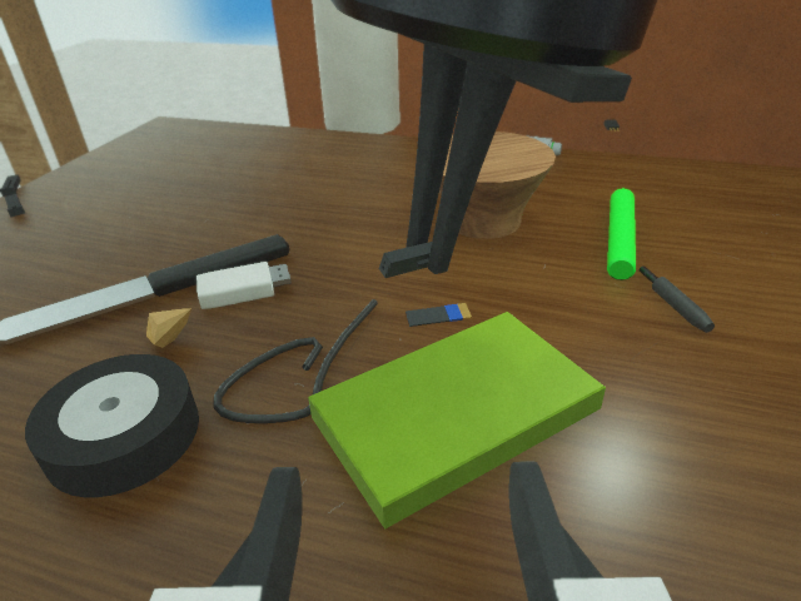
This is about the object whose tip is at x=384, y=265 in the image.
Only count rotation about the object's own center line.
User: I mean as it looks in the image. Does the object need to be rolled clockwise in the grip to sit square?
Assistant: no

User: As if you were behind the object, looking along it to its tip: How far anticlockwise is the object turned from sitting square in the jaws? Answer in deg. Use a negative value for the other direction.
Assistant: 15

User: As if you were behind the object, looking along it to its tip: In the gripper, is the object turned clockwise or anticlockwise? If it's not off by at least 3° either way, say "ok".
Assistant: anticlockwise
